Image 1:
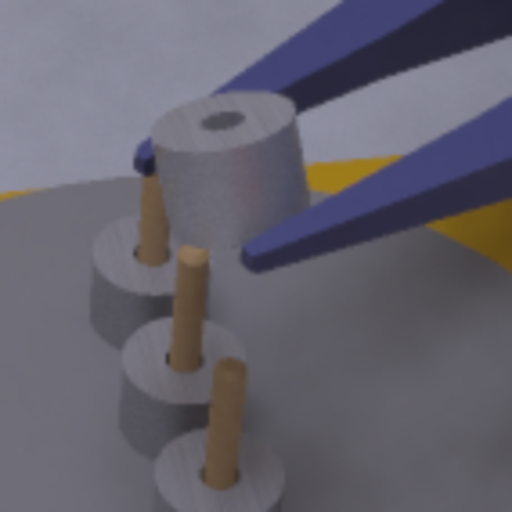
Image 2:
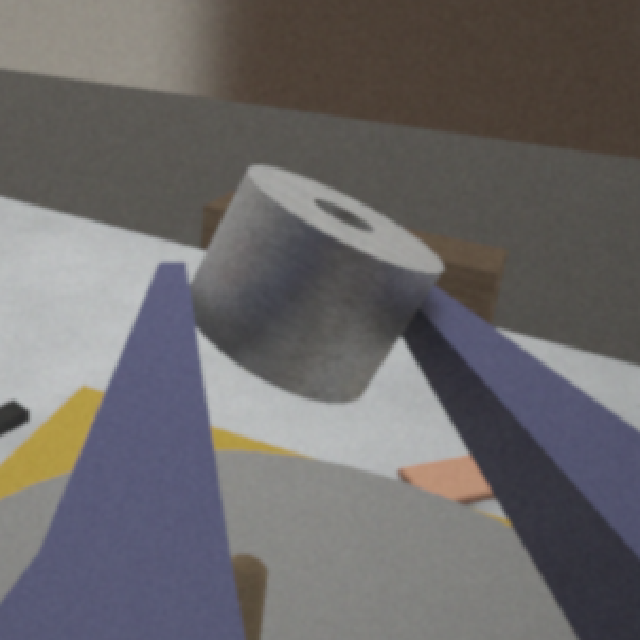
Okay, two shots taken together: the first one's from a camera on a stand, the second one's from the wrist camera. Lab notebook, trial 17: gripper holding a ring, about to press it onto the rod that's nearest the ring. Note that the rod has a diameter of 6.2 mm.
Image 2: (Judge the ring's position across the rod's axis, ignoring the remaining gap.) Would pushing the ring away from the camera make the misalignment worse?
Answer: Yes

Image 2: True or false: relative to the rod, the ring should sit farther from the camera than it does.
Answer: False
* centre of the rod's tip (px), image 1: (231, 364)
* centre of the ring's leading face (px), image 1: (240, 217)
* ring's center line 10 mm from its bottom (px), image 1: (230, 164)
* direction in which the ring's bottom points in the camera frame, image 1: [0.17, 0.86, 0.48]
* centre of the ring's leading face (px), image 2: (273, 339)
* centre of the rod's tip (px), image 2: (246, 563)
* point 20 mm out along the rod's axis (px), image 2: (259, 448)
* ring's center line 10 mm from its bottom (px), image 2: (310, 272)
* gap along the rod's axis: 36 mm
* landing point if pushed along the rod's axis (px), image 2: (249, 557)
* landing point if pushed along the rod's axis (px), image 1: (225, 365)

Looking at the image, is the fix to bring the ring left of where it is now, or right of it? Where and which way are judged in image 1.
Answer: The fix is to bring it right.
